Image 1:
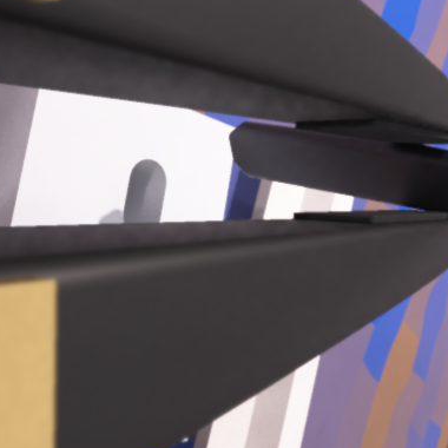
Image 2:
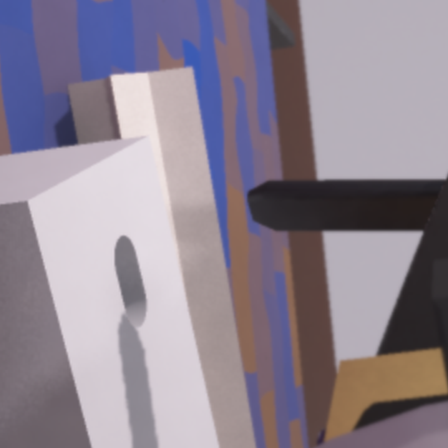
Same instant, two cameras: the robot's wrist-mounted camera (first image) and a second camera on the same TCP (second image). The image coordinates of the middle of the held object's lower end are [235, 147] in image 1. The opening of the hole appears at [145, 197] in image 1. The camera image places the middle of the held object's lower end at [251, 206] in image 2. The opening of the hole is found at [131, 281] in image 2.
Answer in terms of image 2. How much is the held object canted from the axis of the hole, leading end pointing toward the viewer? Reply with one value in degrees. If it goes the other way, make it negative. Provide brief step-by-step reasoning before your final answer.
Leading end at [251, 206]
20 mm back along its center line: [361, 205]
If it were straight, that would be at [359, 191]
The difference has a component of 0.5 px away from the viewer
At about 0.91 px/mm, that's 0.5 / 0.91 = 0.5 mm
Its rear end leans asin(0.5 / 20) = 1° that way, so its leading end points toward the viewer
=> 1
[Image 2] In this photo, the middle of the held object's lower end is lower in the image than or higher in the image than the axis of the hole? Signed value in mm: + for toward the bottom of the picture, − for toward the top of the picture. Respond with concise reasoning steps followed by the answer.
Leading end at [251, 206], hole at [131, 281]
Gap along the axis ≈ 25.3 mm
Pushed straight in, it lands at [116, 223]
Its miss has a component of 59.2 px toward the top of the picture
Scale that way ≈ 5.42 px/mm
Offset = 59.2 / 5.42 = 10.9 mm
=> -10.9
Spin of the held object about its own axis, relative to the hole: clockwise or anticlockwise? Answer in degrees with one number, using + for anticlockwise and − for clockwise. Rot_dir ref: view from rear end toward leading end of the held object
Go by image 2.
34
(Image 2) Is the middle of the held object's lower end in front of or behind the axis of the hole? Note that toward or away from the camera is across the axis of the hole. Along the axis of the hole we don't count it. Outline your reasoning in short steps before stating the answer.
Image 2: leading end at [251, 206], hole at [131, 281]
Image 1: leading end at [235, 147], hole at [145, 197]
Let g be the gap along the axis, d the offset away from image 2's camera, and s the offset downward in image 2
s ≈ -10.9 mm
In image 2 it looks 21.9 mm out along the axis: 0.92 g + 0.39 d + 0.01 s = 21.9
In image 1 it looks 17.1 mm out along the axis: 0.63 g + 0.71 d - 0.32 s = 17.1
Solving: g = 25.3 mm, d = -3.3 mm
=> in front
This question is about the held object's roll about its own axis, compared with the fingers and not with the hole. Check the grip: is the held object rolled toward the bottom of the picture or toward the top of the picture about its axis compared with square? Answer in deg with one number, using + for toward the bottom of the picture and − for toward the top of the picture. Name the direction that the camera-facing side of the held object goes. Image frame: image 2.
23
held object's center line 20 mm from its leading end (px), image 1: [309, 159]
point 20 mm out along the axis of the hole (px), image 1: [209, 200]
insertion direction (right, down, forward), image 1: [-0.86, -0.04, 0.51]
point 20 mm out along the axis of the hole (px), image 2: [235, 268]
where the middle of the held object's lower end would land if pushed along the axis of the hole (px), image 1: [153, 148]
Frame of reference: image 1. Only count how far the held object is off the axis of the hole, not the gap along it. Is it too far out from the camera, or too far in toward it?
Too far out from the camera, 2.1 mm.
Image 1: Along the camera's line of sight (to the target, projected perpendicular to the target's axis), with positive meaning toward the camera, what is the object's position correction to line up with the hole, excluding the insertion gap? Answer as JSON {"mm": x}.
{"mm": 2.1}
